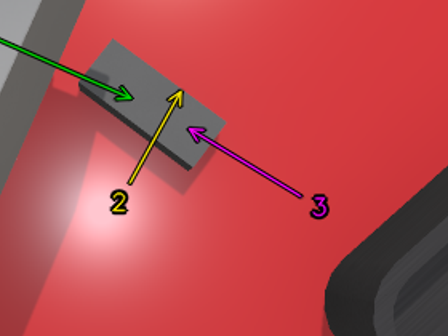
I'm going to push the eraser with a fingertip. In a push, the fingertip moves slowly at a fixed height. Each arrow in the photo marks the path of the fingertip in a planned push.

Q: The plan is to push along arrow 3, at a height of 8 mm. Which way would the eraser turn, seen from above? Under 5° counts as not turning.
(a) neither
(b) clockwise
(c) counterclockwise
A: a
